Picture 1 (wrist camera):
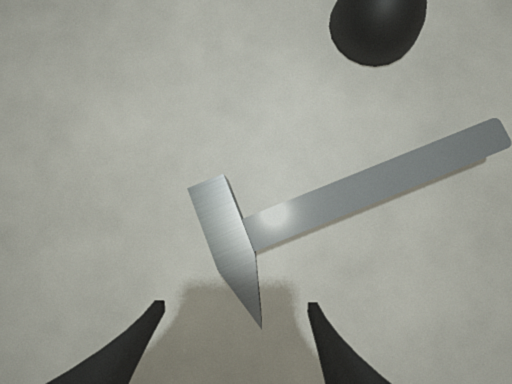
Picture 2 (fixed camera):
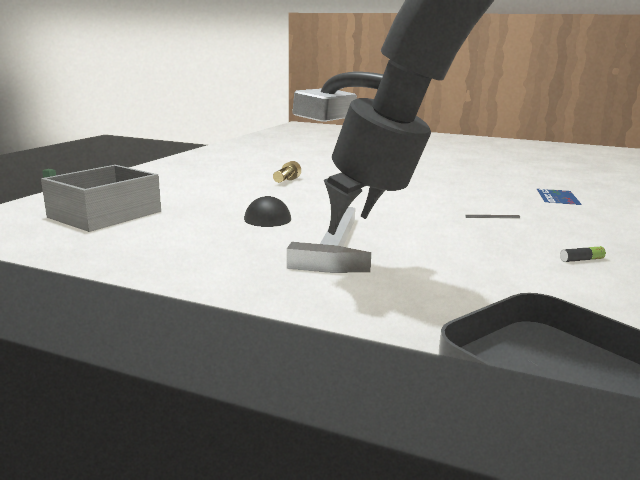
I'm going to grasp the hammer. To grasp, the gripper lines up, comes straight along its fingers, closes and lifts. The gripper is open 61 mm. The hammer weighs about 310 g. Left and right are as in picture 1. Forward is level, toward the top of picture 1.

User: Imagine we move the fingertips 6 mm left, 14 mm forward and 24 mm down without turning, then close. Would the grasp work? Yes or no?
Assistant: No

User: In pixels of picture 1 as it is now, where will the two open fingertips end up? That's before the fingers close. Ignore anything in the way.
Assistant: (173, 260) and (286, 261)

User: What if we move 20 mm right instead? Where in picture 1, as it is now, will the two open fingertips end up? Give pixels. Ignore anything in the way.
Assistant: (211, 305) and (354, 307)

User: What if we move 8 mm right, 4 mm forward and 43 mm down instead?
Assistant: (207, 271) and (306, 272)
